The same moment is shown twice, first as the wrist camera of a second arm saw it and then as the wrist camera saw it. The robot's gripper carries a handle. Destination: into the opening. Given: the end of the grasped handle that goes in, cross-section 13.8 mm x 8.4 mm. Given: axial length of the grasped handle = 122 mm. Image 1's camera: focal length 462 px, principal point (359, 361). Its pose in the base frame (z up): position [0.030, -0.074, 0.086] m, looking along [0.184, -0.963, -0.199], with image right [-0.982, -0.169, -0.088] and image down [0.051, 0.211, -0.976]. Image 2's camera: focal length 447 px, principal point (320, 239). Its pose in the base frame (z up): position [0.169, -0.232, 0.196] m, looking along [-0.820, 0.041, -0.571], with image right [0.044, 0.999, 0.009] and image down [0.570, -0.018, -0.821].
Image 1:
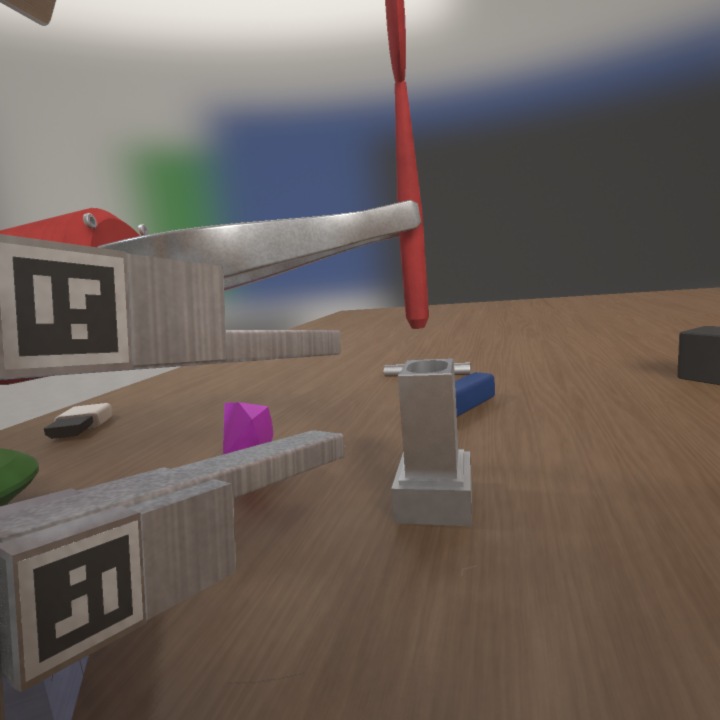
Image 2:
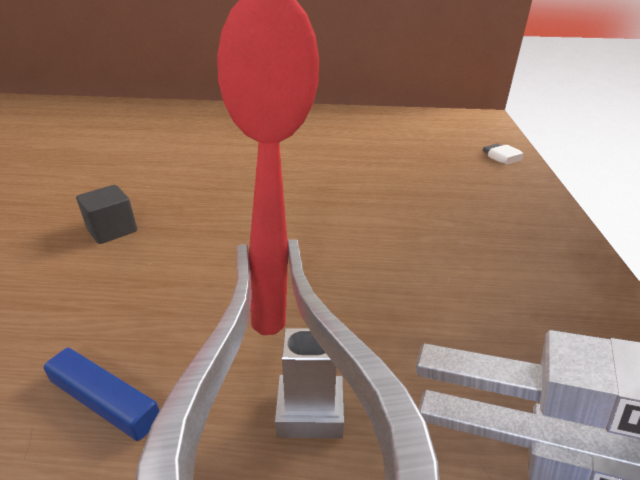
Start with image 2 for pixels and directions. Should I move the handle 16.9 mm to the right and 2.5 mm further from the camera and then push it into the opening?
Not yet. Swing the handle's tail end 3.4° to the left, pivoting on its bottom. Roll it 9.3° clockwise, as seen from its tail end. Then make that move, and slide it straight in.
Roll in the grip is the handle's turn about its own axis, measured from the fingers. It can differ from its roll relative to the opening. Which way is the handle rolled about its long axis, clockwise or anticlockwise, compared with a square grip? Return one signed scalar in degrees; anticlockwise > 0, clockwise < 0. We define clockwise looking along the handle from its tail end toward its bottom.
0.0
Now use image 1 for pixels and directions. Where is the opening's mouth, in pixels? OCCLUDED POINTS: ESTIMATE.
(427, 366)
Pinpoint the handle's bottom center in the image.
(417, 326)
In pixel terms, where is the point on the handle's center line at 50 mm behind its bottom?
(407, 185)
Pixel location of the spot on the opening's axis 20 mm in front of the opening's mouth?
(423, 307)
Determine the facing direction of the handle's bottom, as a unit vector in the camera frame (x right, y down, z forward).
[0.10, 0.96, 0.25]
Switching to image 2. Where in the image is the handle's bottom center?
(268, 330)
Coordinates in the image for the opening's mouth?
(309, 342)
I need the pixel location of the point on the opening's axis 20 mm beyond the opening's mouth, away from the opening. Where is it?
(309, 308)
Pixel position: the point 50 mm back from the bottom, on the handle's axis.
(268, 227)
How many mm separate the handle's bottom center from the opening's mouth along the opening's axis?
11.5 mm
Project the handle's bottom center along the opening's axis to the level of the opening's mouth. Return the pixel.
(270, 349)
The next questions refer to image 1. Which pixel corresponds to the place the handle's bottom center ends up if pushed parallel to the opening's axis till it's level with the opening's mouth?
(419, 356)
